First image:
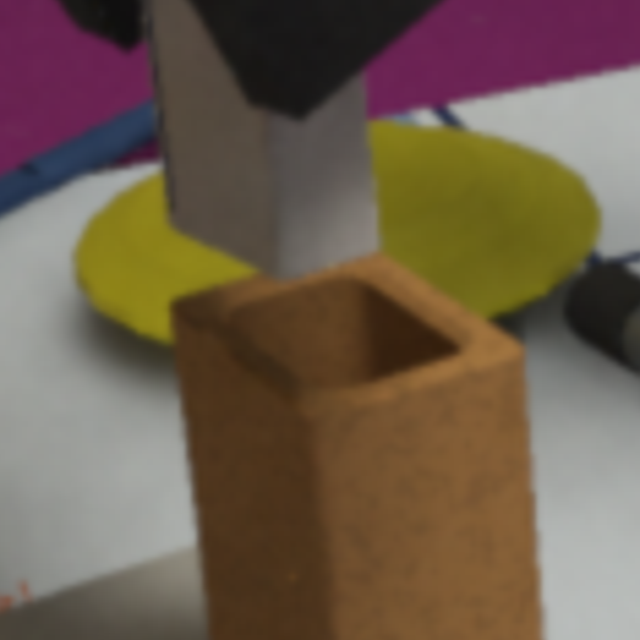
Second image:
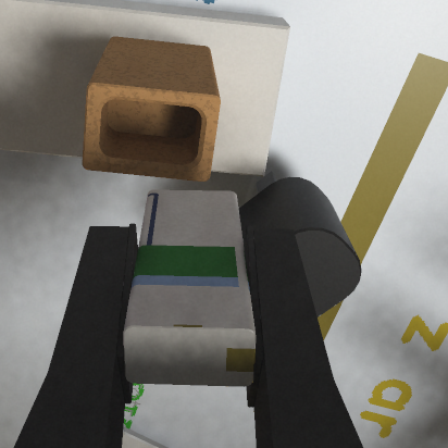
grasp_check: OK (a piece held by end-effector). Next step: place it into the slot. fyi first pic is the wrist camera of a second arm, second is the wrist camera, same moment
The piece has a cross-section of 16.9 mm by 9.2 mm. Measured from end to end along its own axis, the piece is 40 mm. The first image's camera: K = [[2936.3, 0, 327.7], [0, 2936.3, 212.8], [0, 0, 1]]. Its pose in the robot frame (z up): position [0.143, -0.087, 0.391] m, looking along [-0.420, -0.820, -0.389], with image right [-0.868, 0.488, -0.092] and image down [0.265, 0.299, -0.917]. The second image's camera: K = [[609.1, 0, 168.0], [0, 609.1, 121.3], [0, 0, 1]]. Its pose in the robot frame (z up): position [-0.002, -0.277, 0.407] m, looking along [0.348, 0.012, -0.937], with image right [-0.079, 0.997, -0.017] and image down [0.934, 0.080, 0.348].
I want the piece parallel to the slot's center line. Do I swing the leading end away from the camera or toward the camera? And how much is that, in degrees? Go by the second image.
toward, 1°

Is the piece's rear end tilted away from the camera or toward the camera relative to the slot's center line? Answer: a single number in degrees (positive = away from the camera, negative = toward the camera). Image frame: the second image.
-1

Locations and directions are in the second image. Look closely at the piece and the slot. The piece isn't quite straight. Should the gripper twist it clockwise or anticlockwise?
clockwise

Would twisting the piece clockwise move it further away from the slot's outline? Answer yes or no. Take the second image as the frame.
No

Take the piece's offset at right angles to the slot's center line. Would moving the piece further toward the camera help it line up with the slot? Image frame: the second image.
Yes

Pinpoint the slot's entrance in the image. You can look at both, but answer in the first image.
(340,322)

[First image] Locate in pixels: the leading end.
(272,237)

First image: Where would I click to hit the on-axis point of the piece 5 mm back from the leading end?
(265,175)

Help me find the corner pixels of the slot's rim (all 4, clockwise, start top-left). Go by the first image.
(212,301), (350,260), (474,344), (329,390)

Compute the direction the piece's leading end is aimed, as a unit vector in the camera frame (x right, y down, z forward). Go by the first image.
[0.09, 0.93, 0.36]

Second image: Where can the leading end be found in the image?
(191,211)

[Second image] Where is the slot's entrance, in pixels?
(149,134)

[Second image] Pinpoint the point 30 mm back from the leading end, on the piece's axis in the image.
(190,309)

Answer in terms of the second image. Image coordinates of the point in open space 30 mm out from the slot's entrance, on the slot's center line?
(141,203)

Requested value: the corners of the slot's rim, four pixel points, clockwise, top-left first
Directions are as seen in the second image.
(101,99), (203,109), (196,167), (97,157)

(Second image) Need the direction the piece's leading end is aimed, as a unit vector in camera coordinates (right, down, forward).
[0.05, -0.33, 0.94]

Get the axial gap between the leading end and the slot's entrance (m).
0.0135 m

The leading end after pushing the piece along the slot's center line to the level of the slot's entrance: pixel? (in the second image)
(190,180)

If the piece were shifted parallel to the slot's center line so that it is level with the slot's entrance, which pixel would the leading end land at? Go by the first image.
(289,398)
